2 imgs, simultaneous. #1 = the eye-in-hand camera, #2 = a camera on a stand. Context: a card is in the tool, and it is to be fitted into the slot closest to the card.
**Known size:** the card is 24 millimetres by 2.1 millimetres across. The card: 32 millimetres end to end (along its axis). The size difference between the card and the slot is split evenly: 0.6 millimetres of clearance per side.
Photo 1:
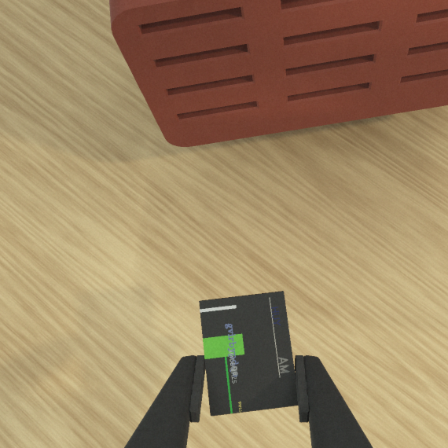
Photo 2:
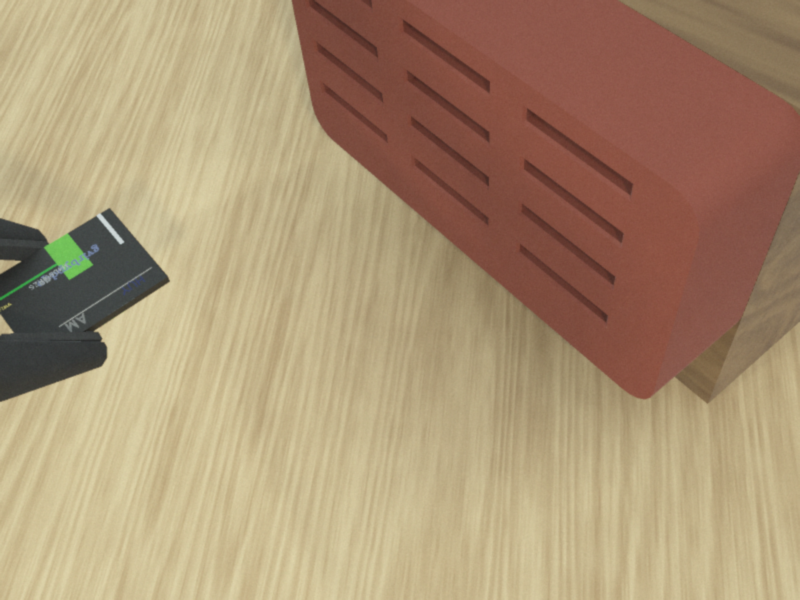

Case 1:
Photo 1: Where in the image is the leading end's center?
[241, 296]
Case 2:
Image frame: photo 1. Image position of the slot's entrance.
[217, 111]
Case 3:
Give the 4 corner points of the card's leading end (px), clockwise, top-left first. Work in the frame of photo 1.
[198, 300], [283, 290], [283, 292], [199, 302]
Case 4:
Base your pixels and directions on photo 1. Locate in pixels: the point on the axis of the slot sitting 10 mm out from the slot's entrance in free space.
[220, 140]
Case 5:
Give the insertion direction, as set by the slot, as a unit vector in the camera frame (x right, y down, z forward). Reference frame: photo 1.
[-0.12, -0.97, 0.23]
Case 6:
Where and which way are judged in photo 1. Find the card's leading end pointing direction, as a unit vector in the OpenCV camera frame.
[-0.12, -0.97, 0.23]
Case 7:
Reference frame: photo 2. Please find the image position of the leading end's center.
[139, 243]
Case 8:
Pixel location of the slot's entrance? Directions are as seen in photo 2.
[353, 113]
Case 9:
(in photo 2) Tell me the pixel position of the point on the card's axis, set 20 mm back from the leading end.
[59, 294]
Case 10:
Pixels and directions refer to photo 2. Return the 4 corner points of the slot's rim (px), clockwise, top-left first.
[321, 82], [385, 135], [386, 145], [323, 92]
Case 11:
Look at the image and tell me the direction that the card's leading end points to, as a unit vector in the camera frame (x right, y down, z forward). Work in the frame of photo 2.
[0.77, -0.56, 0.32]
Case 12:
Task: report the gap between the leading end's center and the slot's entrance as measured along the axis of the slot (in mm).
60.5
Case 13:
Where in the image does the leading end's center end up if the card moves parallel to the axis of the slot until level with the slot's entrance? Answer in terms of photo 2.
[354, 108]
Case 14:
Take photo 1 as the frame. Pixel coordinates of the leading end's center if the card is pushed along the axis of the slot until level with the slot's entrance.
[219, 107]
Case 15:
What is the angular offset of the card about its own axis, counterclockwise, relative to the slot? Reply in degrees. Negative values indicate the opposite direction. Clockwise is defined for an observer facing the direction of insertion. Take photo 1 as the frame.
-5
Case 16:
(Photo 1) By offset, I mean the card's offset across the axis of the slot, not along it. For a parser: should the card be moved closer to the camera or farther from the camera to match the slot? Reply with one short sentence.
It should be moved farther from the camera.
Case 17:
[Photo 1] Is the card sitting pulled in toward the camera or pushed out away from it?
Pulled in toward the camera, 2.3 mm.
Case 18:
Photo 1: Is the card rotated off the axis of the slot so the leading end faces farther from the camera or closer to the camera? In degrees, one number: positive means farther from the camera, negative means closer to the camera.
0
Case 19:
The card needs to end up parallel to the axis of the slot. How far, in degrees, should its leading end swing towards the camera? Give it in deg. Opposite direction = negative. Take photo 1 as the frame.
0
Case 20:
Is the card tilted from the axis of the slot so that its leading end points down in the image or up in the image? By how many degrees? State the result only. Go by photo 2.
0°
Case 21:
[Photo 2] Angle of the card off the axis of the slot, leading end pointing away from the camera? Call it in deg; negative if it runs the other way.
0
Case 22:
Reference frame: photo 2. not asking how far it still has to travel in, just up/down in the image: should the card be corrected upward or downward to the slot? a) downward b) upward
a
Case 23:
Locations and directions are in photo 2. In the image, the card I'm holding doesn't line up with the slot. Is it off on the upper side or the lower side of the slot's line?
upper
